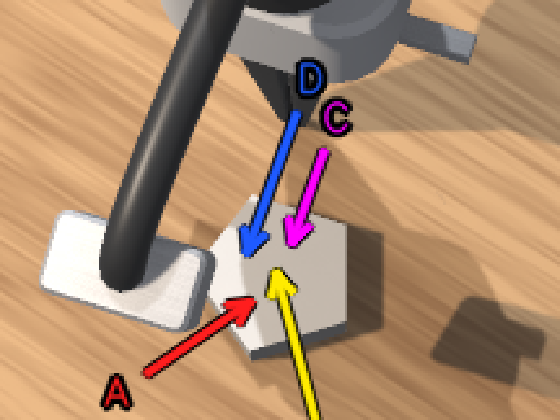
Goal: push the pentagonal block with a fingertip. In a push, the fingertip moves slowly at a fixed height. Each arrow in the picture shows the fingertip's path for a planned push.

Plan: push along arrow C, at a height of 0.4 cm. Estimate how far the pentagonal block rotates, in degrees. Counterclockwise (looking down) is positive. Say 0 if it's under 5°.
0
